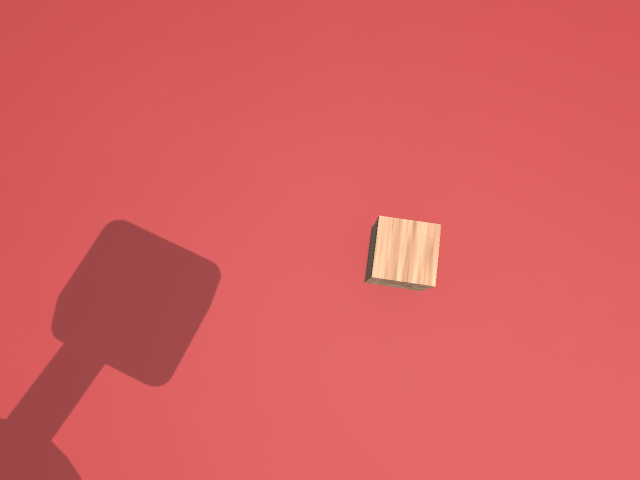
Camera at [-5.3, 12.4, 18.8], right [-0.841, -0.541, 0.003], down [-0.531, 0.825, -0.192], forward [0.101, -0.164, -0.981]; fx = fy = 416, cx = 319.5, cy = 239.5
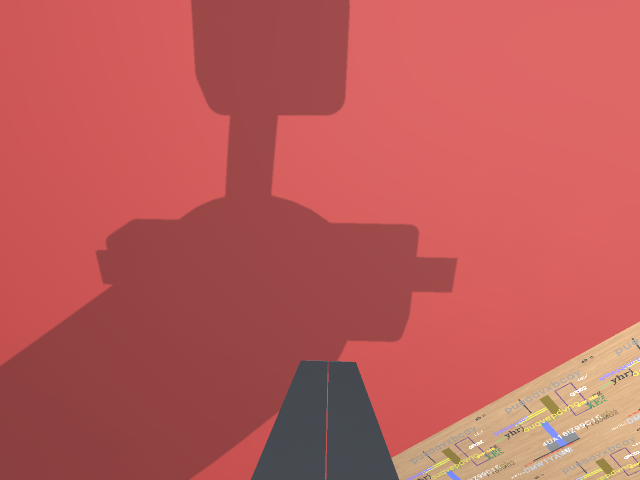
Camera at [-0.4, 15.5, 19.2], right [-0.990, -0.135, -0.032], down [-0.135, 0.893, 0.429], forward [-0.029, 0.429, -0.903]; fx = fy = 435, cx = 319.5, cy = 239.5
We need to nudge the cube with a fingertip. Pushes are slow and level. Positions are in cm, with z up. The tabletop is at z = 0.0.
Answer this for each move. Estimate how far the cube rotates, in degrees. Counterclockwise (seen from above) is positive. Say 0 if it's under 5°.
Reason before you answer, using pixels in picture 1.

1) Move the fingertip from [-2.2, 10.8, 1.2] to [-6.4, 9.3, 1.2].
Center of mass: [400, 255]
Path: [278, 249] to [381, 273]
Looking along the push, its line passes 0.9 cm right of the center of mass.
Pushing on the right turns it counterclockwise.
Answer: 30
